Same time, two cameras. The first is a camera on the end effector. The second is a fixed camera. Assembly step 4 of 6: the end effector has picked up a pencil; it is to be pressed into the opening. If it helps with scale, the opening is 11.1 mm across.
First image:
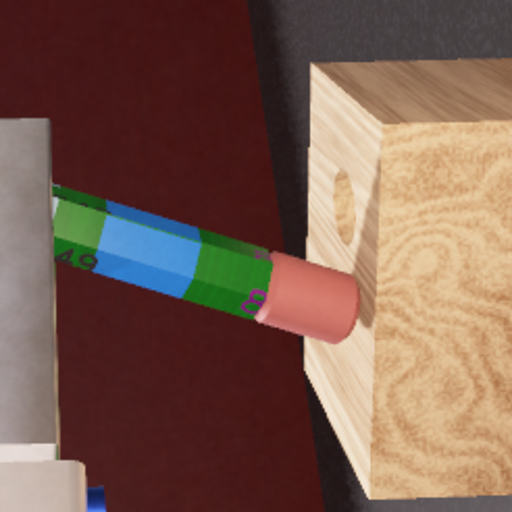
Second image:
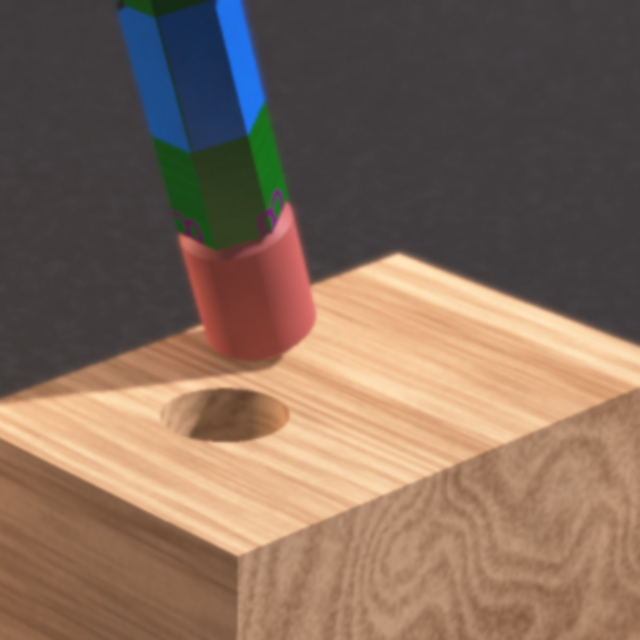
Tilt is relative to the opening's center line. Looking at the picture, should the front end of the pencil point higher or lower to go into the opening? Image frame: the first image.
higher
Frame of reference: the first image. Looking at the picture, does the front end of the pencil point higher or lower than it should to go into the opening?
lower
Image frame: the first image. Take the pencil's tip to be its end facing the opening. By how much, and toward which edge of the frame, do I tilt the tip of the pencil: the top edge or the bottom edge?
18° toward the top edge
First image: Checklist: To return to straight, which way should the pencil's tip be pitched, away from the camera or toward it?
The tip should be pitched 6° toward the camera.
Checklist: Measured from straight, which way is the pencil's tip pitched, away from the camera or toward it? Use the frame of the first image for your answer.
The tip is pitched 6° away from the camera.
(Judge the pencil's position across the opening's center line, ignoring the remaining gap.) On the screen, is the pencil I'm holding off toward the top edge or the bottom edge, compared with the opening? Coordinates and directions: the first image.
bottom
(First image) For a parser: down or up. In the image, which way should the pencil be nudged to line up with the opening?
up
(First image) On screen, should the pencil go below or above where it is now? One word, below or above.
above
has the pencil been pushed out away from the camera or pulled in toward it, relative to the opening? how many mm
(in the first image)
pulled in toward the camera, 2.6 mm
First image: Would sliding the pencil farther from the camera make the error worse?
No
